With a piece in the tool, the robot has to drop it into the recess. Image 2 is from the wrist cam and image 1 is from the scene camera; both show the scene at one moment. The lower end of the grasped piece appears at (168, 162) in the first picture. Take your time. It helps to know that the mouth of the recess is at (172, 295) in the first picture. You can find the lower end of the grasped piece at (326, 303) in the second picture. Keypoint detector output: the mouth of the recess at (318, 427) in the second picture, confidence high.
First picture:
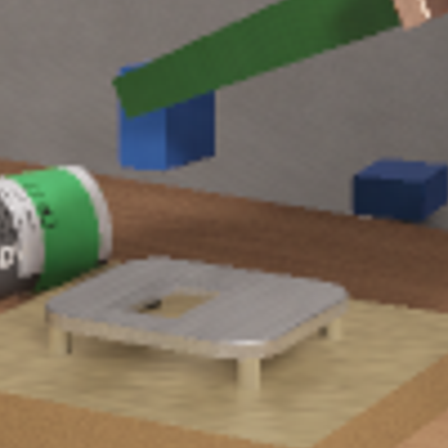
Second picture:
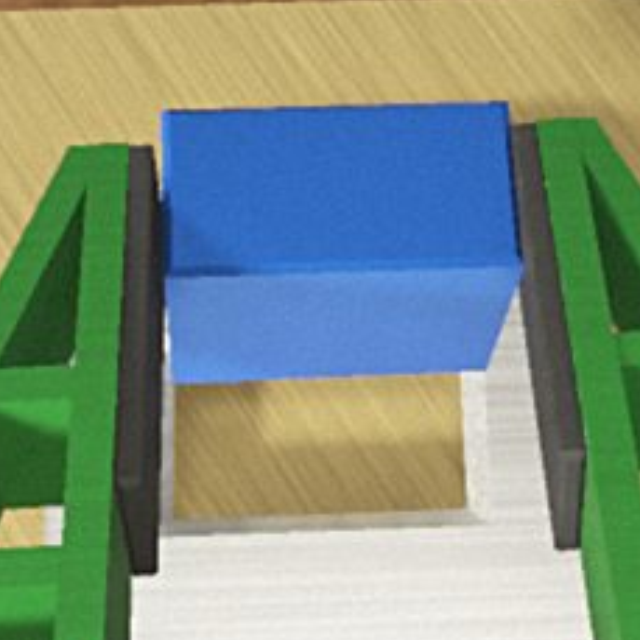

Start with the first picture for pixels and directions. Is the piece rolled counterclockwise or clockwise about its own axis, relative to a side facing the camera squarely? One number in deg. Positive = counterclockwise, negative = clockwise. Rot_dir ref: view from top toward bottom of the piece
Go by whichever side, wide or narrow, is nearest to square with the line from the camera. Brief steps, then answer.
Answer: Across its bottom, its midline runs from (147, 160) to (189, 164)
Square to the camera, that would run from (144, 162) to (192, 162)
So it's rolled about 29° clockwise
=> -29
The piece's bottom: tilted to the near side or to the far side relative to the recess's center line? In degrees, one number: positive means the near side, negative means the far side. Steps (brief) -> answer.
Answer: If it were straight, the piece would be seen about 76° from end-on
It's seen about 81° from end-on
Its top leans 81 - 76 = 5° to the far side, so its bottom points to the near side
=> +5
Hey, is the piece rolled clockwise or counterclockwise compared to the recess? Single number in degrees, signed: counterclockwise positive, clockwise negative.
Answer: +1
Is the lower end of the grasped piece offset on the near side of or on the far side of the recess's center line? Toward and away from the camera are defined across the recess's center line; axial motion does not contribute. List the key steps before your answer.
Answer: The first picture: bottom at (168, 162), recess at (172, 295)
The second picture: bottom at (326, 303), recess at (318, 427)
Let g be the gap along the axis, d the offset away from the first picture's camera, and s the offset to the right in the first picture
s ≈ -0.6 mm
In the first picture it looks 31.1 mm out along the axis: 0.96 g + 0.29 d = 31.1
In the second picture it looks 1.7 mm across the axis (right is positive): 0.9 d + 0.43 s = 1.7
Solving: g = 31.7 mm, d = 2.2 mm
=> far side
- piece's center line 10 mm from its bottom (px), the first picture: (167, 120)
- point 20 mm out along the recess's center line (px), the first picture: (171, 214)
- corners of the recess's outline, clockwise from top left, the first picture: (115, 306), (173, 277), (227, 285), (171, 315)
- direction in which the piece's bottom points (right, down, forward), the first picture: [0.02, 0.97, 0.22]
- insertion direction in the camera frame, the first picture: [0.02, 0.95, 0.30]
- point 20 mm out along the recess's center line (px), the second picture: (311, 367)
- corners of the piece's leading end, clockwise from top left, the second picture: (176, 241), (466, 232), (477, 366), (179, 378)
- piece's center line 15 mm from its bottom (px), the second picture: (335, 230)
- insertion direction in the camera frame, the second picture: [-0.01, 0.37, 0.93]
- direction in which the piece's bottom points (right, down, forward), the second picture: [-0.07, 0.41, 0.91]
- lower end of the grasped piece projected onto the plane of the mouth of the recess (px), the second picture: (334, 409)
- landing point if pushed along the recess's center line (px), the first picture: (169, 293)
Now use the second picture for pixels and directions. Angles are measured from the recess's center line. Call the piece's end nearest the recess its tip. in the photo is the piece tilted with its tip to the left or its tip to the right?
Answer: left
